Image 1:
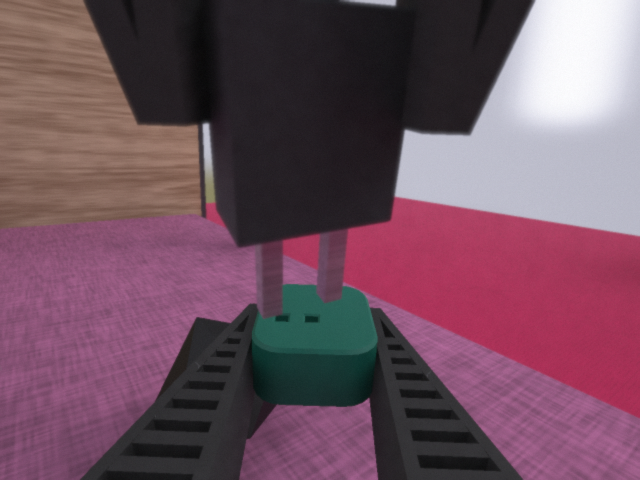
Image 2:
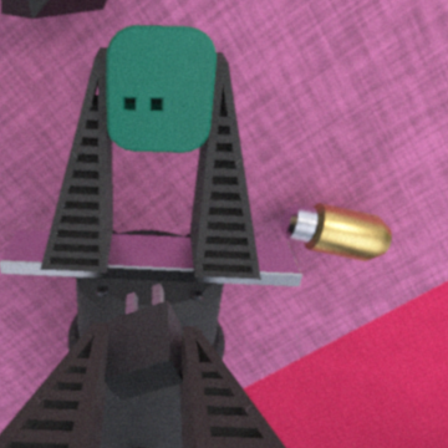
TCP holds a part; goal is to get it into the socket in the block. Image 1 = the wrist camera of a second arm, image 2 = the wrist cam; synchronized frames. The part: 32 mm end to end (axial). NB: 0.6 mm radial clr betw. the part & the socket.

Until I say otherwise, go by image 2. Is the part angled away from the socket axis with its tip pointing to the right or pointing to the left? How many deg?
1.2° left
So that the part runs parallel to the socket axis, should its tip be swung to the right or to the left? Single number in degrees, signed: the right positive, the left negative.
1.2
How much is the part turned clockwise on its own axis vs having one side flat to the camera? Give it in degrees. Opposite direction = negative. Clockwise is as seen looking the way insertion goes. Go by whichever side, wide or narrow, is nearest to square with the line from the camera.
-25.1
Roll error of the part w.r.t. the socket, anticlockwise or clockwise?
anticlockwise
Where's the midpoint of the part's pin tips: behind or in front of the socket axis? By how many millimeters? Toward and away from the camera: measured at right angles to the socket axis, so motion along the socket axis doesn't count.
46.9 mm behind
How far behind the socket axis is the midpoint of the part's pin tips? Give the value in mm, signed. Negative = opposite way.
46.9
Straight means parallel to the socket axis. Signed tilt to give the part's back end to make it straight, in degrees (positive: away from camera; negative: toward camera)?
-8.6°
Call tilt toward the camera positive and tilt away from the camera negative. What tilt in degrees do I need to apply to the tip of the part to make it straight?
-8.6°
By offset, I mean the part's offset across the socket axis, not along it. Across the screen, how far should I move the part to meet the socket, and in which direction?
4.1 mm to the left
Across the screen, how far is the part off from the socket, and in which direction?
4.1 mm to the right
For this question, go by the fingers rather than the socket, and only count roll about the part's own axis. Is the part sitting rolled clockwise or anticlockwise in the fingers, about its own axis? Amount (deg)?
25.9° anticlockwise
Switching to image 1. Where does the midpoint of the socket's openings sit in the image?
(296, 317)
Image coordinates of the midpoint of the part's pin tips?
(300, 303)
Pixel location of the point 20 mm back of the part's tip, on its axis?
(305, 141)
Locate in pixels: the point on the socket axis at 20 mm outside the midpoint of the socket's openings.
(297, 247)
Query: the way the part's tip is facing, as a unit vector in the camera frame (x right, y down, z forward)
[-0.04, 0.88, 0.47]
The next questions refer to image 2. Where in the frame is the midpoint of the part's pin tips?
(144, 292)
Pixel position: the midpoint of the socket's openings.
(143, 104)
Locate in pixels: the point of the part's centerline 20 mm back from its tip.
(144, 344)
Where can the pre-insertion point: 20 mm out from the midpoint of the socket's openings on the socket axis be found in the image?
(141, 117)
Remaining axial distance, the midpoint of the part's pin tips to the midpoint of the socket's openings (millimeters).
30.2 mm
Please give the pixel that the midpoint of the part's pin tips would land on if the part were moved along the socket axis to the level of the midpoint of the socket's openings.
(146, 245)
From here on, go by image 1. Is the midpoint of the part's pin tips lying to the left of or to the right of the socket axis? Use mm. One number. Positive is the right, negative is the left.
0.6
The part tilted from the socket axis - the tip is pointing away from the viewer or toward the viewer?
away
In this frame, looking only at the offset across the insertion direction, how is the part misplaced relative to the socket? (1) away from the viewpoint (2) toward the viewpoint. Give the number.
2
